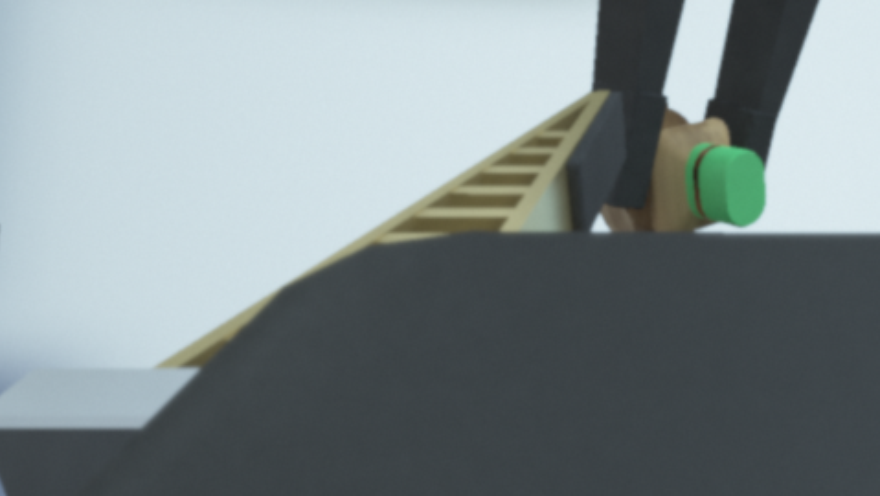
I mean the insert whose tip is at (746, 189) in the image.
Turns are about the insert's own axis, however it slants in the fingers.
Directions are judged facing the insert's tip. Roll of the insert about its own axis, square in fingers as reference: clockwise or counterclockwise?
Counterclockwise
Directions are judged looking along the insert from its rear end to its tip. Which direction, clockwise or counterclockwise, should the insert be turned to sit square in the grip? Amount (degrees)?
17° counterclockwise
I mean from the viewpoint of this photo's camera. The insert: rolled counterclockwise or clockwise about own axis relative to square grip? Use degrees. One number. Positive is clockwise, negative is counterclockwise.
-17
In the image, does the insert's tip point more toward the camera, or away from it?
Toward
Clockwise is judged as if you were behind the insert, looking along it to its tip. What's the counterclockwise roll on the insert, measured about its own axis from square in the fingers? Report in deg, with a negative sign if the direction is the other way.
-17
